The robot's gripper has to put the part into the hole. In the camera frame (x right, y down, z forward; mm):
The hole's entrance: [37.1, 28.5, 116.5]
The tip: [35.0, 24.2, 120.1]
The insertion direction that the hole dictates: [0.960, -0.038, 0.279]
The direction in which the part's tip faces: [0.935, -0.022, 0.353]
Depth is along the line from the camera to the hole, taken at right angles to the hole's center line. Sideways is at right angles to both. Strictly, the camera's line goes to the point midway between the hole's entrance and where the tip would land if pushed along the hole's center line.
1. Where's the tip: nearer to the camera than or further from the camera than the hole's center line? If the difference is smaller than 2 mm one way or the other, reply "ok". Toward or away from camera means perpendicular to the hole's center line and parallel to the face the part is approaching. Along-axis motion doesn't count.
Further
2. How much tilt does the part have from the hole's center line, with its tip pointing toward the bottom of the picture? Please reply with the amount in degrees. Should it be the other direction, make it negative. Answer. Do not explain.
-0.3
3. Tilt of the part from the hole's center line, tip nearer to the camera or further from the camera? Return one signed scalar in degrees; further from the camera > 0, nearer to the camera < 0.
4.6
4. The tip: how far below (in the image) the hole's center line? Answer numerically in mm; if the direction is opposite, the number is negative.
-5
